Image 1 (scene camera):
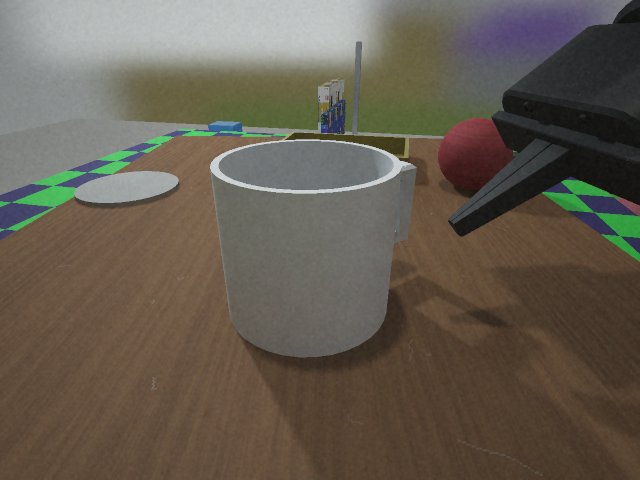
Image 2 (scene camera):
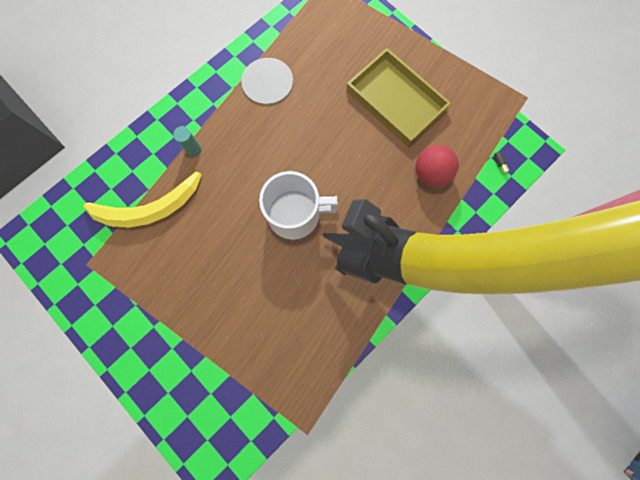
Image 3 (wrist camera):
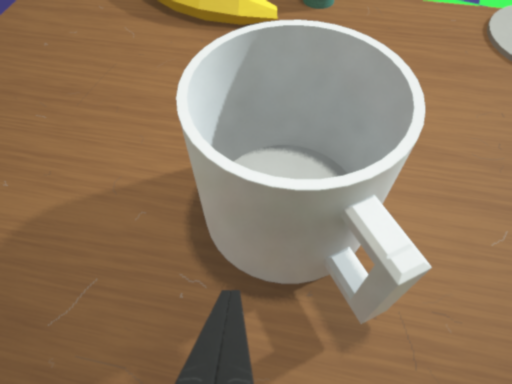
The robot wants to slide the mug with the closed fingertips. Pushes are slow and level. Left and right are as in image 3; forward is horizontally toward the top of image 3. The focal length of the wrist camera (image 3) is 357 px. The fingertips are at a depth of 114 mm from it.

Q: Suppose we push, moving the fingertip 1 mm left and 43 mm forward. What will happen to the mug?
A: It slides, and turns clockwise by about 10° (seen from above).

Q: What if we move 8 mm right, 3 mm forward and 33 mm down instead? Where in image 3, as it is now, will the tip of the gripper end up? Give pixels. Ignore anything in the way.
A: (257, 318)

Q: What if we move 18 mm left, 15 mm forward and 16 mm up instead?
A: (169, 236)
